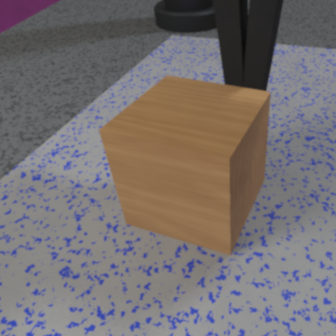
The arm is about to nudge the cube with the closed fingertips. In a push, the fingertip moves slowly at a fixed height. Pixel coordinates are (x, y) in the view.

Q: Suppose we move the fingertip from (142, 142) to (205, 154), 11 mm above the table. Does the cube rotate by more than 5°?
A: Yes
